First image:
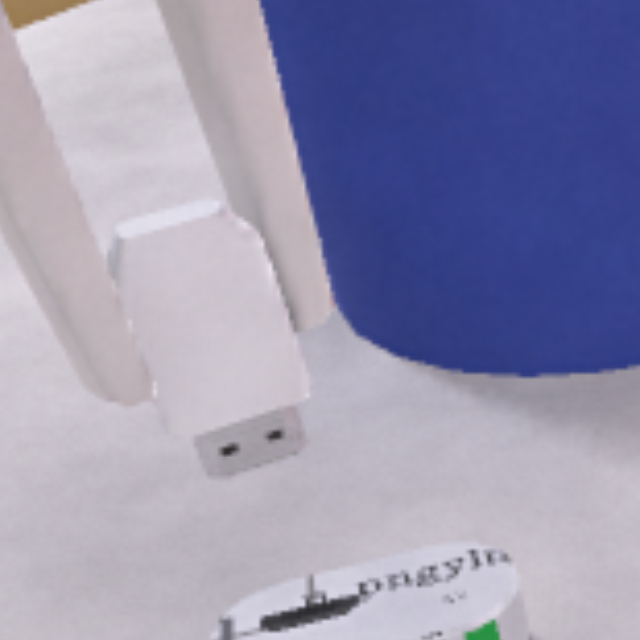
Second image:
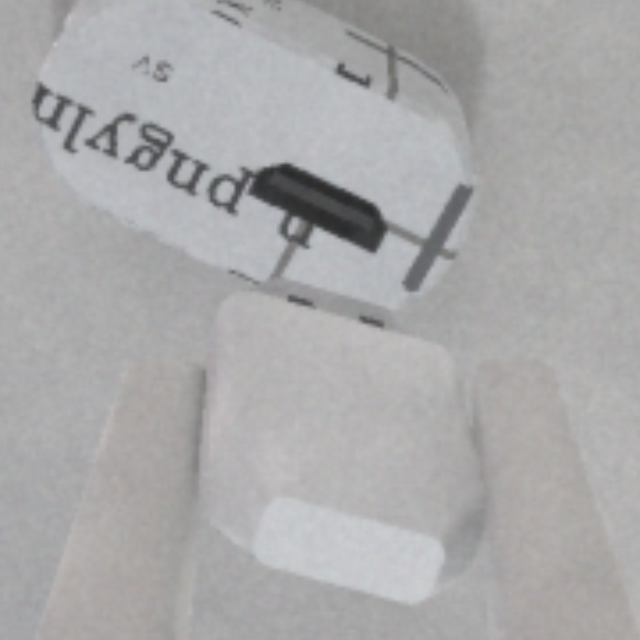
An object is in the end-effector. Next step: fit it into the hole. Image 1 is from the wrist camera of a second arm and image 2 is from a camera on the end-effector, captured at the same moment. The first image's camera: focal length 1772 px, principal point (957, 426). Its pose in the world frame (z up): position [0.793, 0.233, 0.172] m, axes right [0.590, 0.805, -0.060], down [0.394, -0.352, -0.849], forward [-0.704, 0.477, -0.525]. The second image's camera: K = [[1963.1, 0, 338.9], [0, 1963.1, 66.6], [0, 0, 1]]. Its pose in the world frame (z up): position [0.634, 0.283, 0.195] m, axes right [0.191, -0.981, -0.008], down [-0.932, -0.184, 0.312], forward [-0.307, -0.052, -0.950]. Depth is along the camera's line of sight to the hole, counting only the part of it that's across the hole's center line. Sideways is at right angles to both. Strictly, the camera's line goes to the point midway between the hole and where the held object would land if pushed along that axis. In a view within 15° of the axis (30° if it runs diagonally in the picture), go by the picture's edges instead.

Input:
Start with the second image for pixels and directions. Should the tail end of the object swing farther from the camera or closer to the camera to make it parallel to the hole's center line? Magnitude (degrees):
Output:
1.9° farther

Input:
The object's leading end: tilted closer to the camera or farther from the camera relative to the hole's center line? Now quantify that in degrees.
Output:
1.9° farther

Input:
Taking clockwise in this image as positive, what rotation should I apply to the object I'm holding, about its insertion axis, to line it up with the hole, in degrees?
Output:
+8.6°

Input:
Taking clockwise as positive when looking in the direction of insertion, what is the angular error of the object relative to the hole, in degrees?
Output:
-8.6°

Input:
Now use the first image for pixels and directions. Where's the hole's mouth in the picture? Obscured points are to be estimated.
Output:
(309, 614)

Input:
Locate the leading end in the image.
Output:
(258, 459)

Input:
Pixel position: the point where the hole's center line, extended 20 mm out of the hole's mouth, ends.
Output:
(274, 504)

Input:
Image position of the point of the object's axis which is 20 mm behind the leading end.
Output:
(213, 339)

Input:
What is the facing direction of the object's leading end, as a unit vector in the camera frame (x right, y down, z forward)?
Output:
[0.07, 0.81, 0.57]

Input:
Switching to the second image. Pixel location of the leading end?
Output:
(325, 315)

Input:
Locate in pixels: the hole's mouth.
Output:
(321, 204)

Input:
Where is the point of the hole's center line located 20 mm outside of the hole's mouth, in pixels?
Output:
(317, 289)

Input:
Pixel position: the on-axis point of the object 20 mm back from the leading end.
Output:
(336, 423)

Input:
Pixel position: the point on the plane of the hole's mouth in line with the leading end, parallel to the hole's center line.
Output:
(329, 189)

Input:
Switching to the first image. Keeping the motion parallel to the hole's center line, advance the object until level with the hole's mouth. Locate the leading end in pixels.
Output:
(310, 621)

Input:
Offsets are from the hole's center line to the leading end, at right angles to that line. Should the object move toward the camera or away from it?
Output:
away

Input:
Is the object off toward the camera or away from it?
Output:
toward
